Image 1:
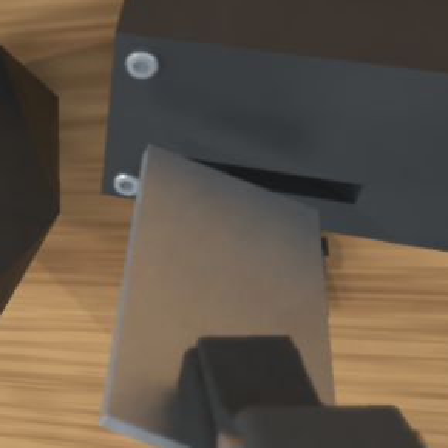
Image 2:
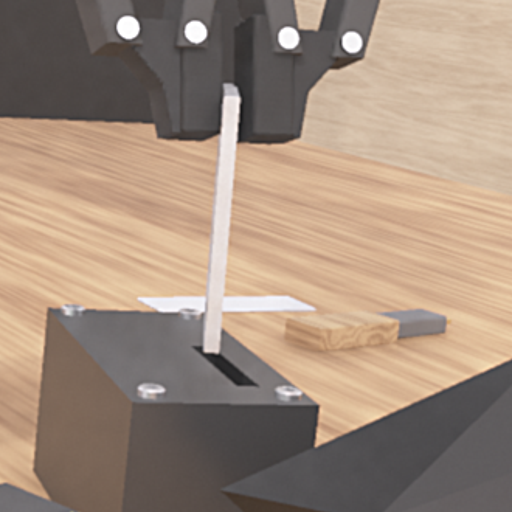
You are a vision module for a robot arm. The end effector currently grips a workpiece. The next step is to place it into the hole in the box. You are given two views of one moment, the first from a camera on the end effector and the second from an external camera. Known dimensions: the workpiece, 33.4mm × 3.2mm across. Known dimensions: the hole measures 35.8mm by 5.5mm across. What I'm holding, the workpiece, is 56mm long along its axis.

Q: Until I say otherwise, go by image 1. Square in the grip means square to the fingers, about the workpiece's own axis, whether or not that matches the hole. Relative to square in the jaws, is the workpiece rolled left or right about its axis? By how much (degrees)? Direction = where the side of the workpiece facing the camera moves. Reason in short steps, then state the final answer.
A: Across its tip, its midline runs from [146, 149] to [313, 214]
Square in the fingers, that would run from [139, 167] to [324, 196]
So it's rolled about 17° right
Answer: 17° right

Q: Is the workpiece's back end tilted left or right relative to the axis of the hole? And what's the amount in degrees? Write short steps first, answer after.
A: Tip at [229, 181]
30 mm back along its center line: [225, 310]
If it were straight, that would be at [223, 313]
The difference has a component of 1.7 px right
At about 6.65 px/mm, that's 1.7 / 6.65 = 0.3 mm
Its back end leans asin(0.3 / 30) = 1° that way, so its tip points left
Answer: 1° right

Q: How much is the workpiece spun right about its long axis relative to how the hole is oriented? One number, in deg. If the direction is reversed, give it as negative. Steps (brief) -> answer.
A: Across its tip, its midline runs from [146, 149] to [313, 214]
Matched to the hole, that would run from [139, 167] to [324, 196]
So it's rolled about 17° right
Answer: 17

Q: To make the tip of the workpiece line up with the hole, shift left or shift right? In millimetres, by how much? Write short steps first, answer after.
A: Tip at [229, 181], hole at [263, 179]
Gap along the axis ≈ 8.8 mm
Pushed straight in, it lands at [231, 150]
Its miss has a component of 33.0 px left
Scale that way ≈ 5.33 px/mm
Offset = 33.0 / 5.33 = 6.2 mm
Answer: 6.2 mm right

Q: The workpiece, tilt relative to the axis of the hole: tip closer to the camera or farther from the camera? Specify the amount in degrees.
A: 1° farther

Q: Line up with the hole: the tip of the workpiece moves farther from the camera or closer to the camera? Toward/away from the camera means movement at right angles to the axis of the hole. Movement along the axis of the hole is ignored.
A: farther

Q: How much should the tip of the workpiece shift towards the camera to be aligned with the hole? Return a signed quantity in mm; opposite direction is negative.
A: -7.6
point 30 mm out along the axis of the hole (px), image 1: [263, 301]
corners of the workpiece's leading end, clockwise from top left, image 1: [149, 143], [317, 209], [308, 219], [143, 154]
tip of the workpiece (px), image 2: [211, 335]
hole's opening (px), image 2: [224, 365]
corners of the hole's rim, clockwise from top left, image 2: [190, 346], [212, 346], [260, 386], [236, 386]
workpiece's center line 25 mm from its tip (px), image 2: [219, 226]
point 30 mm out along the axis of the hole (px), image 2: [237, 238]
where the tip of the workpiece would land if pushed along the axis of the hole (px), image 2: [206, 373]
